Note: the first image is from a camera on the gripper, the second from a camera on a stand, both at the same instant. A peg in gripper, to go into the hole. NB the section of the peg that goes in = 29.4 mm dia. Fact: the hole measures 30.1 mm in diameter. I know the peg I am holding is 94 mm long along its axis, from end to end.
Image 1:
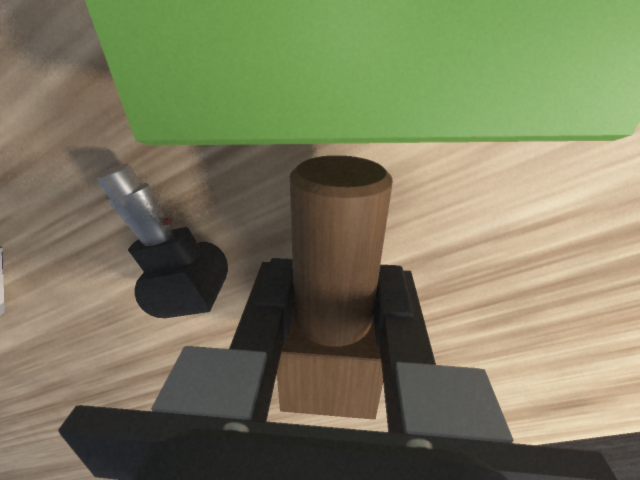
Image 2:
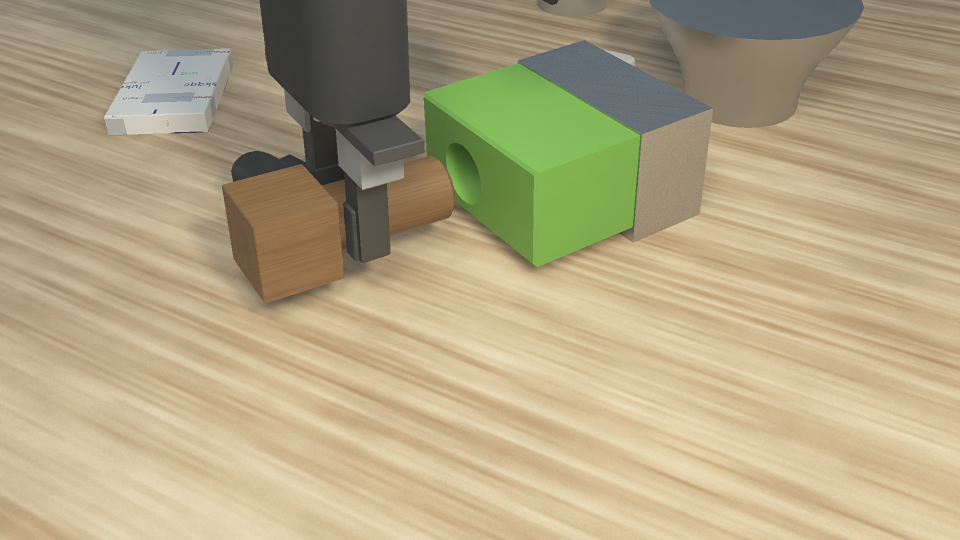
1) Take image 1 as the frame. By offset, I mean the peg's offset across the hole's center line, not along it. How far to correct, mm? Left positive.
5.4 mm
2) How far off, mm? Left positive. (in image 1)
-5.4 mm
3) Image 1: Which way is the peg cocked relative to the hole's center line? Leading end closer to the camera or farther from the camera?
farther
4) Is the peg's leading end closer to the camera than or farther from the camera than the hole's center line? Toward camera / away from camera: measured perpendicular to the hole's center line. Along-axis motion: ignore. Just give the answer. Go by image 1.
closer
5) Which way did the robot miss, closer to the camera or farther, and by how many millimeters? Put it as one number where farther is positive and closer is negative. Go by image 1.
-1.5 mm
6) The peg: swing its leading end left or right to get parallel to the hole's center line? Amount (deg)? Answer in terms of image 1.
left, 3.0°
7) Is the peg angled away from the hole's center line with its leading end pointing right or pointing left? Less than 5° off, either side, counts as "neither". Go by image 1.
neither
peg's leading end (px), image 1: (341, 169)
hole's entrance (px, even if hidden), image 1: (320, 112)
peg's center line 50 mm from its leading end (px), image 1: (333, 299)
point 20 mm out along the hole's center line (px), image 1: (322, 183)
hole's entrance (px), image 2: (463, 173)
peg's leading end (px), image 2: (441, 186)
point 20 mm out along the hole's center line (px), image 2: (426, 186)
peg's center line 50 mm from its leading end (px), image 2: (340, 215)
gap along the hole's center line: 15.2 mm
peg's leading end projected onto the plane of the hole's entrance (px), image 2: (469, 176)
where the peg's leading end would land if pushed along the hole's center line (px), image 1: (341, 113)
